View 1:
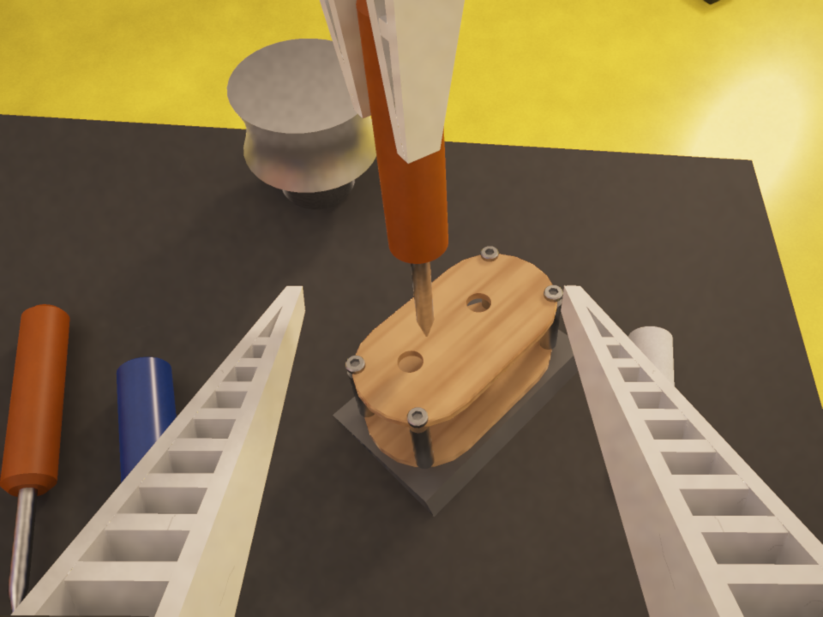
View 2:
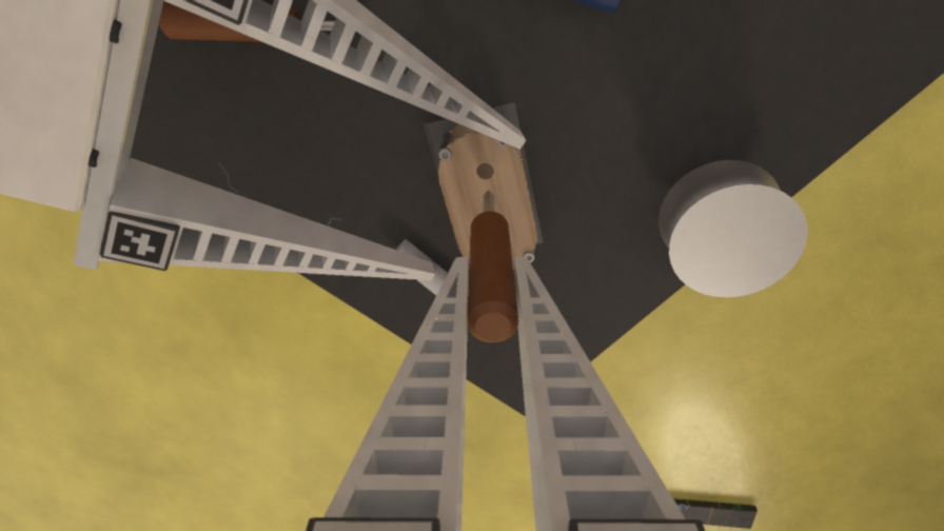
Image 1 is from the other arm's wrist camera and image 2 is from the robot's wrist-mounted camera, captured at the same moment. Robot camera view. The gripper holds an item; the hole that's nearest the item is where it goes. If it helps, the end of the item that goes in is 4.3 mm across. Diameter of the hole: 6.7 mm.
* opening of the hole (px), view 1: (410, 361)
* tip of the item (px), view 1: (426, 335)
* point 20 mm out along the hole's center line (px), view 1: (402, 311)
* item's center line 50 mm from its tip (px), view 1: (412, 176)
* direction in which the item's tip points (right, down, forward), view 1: [0.07, 0.64, 0.76]
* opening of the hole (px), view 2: (485, 171)
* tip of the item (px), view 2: (488, 190)
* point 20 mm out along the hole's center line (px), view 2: (485, 190)
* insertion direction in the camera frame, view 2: [0.01, -0.50, 0.87]
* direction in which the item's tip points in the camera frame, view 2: [0.01, -0.52, 0.85]
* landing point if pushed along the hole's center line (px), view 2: (488, 186)
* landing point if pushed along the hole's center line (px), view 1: (428, 347)

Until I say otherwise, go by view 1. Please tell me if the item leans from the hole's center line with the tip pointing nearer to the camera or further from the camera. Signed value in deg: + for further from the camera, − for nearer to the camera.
-0.7

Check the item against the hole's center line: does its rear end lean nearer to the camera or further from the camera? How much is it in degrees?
further, 0.7°

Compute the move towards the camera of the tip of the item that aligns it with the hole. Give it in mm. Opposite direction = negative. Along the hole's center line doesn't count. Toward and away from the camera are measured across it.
3.6

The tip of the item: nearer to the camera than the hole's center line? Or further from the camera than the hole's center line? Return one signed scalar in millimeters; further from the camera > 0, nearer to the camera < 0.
3.6

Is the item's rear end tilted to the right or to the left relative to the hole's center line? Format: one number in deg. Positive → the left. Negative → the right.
-1.3

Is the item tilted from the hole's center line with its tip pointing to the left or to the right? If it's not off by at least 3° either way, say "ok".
ok

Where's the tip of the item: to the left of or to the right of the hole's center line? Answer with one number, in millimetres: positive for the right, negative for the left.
5.0

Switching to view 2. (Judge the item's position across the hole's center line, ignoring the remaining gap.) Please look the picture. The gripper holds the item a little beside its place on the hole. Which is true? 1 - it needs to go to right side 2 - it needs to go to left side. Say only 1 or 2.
2

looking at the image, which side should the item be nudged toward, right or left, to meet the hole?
left
